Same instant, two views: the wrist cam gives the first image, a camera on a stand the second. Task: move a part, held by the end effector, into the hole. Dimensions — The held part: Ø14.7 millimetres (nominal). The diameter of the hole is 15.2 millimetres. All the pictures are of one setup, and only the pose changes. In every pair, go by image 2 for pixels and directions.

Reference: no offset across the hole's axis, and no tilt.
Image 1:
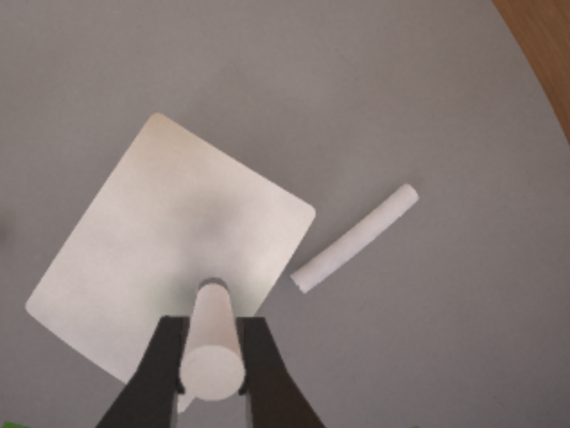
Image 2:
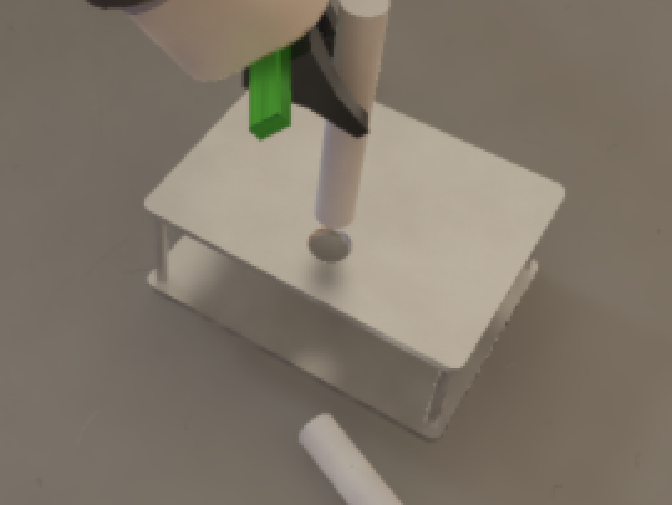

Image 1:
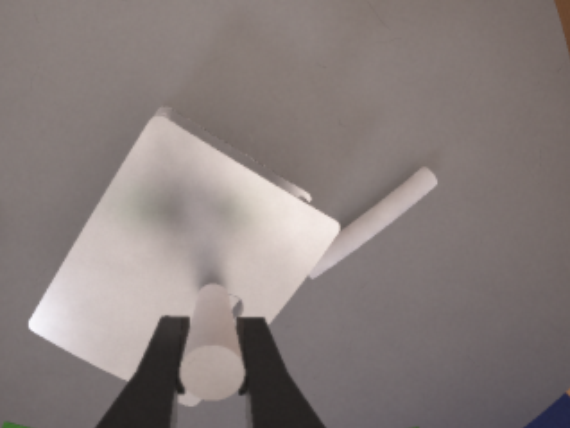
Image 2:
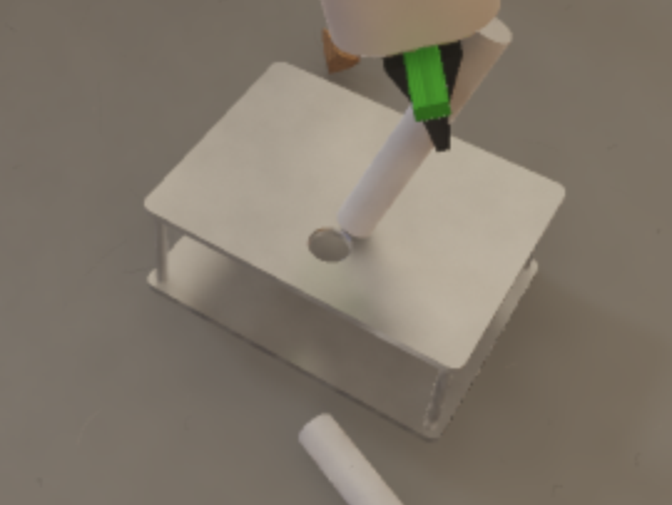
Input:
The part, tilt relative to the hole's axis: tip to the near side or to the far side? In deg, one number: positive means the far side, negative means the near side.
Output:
-7.6

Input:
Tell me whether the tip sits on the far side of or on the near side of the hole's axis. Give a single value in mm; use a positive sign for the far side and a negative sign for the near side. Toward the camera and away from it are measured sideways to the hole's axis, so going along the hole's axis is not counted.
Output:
8.3
